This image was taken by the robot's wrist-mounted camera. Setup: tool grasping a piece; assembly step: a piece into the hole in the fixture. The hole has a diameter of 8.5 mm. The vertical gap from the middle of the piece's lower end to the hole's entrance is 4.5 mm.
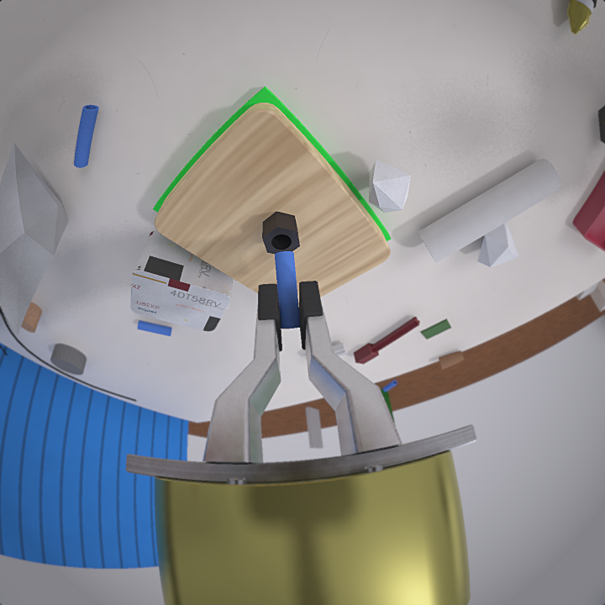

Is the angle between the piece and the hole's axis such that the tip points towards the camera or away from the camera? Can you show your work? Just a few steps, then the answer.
If it were straight, the piece would be seen about 43° from end-on
It's seen about 77° from end-on
Its rear end leans 77 - 43 = 34° away from the camera, so its tip points towards the camera
Answer: towards
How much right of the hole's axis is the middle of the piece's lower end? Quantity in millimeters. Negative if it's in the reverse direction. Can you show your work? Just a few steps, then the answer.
Tip at (284, 253), hole at (281, 242)
Gap along the axis ≈ 4.5 mm
Pushed straight in, it lands at (283, 246)
Its miss has a component of 2.0 px right
Scale that way ≈ 2.36 px/mm
Offset = 2.0 / 2.36 = 0.8 mm
Answer: 0.8
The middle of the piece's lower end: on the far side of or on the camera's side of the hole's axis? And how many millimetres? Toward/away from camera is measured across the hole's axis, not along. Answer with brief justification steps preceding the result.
Tip at (284, 253), hole at (281, 242)
Gap along the axis ≈ 4.5 mm
Pushed straight in, it lands at (283, 246)
Its miss has a component of 4.5 px away from the camera
Scale that way ≈ 1.78 px/mm
Offset = 4.5 / 1.78 = 2.5 mm
Answer: 2.5 mm to the far side
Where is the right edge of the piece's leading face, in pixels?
(293, 252)
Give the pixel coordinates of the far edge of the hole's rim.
(281, 249)
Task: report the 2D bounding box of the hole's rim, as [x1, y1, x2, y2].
[271, 234, 291, 249]
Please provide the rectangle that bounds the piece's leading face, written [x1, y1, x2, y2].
[274, 251, 293, 255]
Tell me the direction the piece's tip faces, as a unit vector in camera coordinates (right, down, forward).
[-0.09, -0.99, 0.04]
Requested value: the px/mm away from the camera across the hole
1.8
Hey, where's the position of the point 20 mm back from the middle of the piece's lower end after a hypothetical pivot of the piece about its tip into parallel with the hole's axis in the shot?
(286, 290)
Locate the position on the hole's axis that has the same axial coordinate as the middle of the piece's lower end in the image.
(281, 249)
